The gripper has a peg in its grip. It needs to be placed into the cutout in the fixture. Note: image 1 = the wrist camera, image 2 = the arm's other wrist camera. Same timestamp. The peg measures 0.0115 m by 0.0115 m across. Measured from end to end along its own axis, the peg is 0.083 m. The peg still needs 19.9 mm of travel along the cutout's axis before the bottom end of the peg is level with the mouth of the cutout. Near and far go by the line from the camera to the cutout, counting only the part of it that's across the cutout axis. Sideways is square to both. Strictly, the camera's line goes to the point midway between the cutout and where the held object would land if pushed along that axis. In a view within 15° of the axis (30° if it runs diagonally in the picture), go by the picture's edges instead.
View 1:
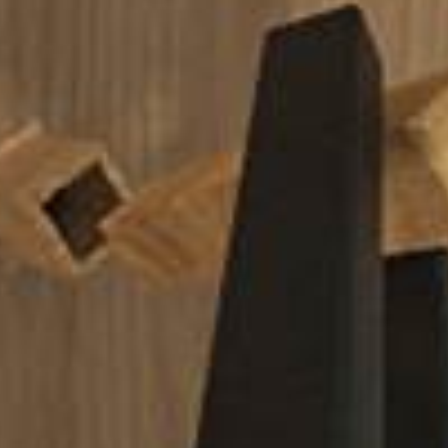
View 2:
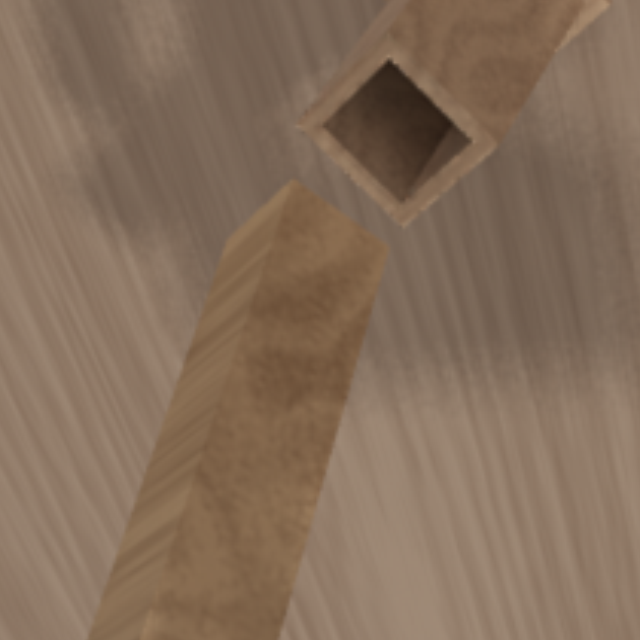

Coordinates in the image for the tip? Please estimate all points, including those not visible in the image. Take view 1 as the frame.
(149,233)
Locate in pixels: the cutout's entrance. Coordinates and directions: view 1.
(89,213)
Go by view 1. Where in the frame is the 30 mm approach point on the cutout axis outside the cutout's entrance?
(175,235)
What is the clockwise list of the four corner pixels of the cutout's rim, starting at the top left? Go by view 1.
(40,205), (98,160), (136,220), (80,265)
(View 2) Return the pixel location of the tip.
(309,237)
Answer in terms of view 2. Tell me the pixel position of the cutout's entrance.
(393,136)
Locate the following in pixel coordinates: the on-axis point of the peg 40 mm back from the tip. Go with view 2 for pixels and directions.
(200,579)
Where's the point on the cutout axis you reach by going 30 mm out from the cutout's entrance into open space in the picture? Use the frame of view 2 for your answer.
(278,306)
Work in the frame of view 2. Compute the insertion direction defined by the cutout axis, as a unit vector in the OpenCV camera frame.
[0.41, -0.71, 0.57]
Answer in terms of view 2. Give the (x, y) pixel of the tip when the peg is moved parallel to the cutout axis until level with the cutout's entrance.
(383,129)
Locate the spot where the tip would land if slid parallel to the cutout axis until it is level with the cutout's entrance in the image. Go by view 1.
(95,218)
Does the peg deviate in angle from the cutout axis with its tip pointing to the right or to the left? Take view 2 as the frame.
left
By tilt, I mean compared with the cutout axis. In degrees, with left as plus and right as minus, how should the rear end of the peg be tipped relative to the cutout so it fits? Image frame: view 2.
+12.7°
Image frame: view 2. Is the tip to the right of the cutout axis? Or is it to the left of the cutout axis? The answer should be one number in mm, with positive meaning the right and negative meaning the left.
-1.3
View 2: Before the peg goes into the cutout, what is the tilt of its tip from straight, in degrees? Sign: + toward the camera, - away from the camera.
+4.4°
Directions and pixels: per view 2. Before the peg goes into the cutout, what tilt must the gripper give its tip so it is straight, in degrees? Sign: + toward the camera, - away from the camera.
-4.4°
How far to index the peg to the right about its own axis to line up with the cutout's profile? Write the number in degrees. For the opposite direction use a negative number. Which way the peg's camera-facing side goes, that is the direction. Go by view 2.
-0.7
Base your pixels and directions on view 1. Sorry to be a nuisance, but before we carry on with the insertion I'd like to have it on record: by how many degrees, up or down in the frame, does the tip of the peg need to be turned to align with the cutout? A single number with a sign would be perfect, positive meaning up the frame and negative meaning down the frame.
+10.0°
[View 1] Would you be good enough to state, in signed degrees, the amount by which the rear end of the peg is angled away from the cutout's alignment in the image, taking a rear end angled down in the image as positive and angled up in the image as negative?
-10.0°
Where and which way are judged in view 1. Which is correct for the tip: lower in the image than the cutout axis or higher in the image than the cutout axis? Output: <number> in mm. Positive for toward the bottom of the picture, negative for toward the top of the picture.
0.6
